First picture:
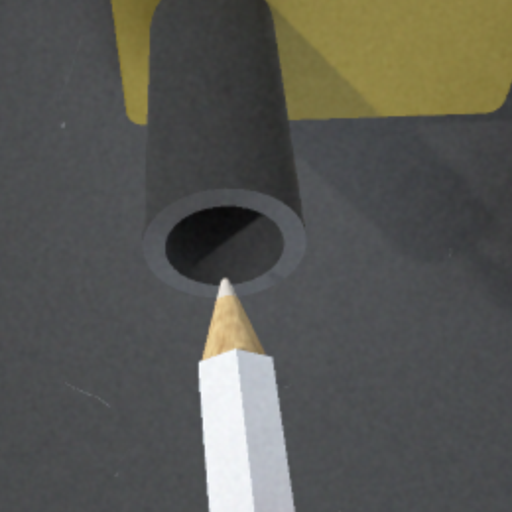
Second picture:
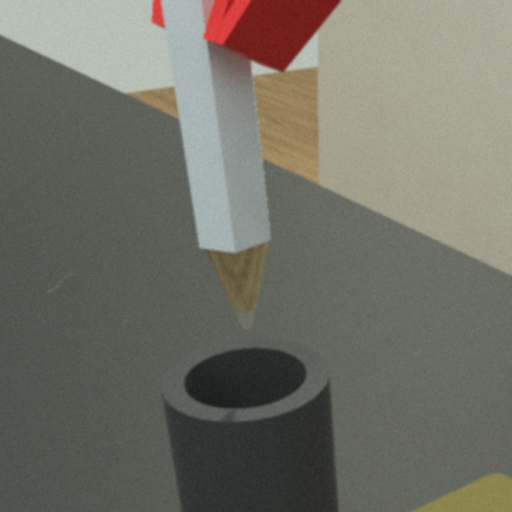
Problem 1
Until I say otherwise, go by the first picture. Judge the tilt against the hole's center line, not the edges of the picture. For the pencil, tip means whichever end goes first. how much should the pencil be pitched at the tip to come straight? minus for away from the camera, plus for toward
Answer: -3°
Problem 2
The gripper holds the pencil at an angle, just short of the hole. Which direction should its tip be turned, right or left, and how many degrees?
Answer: Right, 2 degrees
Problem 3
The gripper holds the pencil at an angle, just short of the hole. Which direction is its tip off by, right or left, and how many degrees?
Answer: Left, 2 degrees
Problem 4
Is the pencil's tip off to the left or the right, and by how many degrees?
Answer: The left, 2°
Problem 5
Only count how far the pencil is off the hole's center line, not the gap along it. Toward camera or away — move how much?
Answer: 1 mm away from the camera.
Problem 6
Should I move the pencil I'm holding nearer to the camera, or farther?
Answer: I should move it farther.
